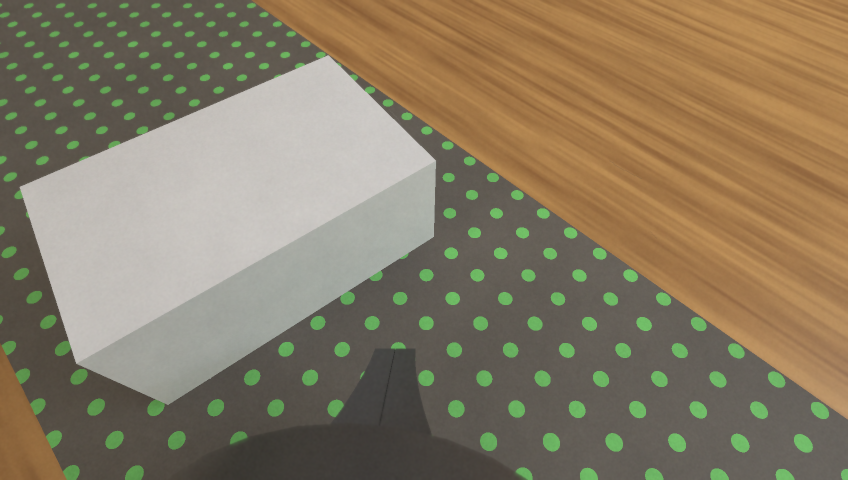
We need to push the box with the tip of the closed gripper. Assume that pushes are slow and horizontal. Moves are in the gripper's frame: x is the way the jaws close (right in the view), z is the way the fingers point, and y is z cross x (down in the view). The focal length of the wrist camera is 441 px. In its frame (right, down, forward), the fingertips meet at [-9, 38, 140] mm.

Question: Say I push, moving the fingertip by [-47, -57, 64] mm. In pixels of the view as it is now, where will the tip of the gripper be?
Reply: [293, 157]

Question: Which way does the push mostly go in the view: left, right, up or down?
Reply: up

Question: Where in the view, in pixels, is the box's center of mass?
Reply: [255, 215]

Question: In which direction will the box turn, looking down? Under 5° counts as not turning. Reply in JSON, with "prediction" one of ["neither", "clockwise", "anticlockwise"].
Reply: {"prediction": "anticlockwise"}

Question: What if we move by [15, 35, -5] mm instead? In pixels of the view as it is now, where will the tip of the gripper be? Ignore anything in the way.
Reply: [441, 463]

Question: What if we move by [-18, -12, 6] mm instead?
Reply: [339, 315]

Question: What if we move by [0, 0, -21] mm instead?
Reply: [390, 399]

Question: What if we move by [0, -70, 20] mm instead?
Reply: [397, 131]

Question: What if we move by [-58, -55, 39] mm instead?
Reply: [246, 169]
